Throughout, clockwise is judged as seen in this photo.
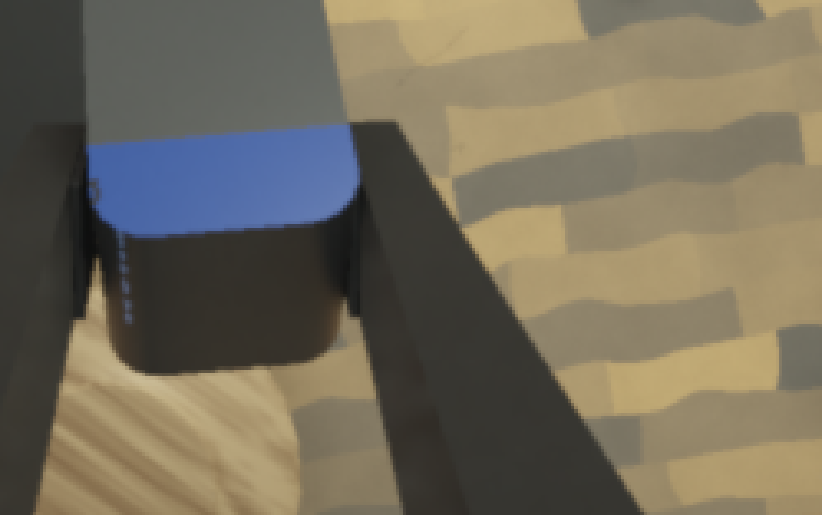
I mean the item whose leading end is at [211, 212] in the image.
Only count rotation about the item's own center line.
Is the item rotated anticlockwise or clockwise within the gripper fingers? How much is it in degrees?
Anticlockwise, 5 degrees
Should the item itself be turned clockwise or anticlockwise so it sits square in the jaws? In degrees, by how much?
Clockwise, 5 degrees
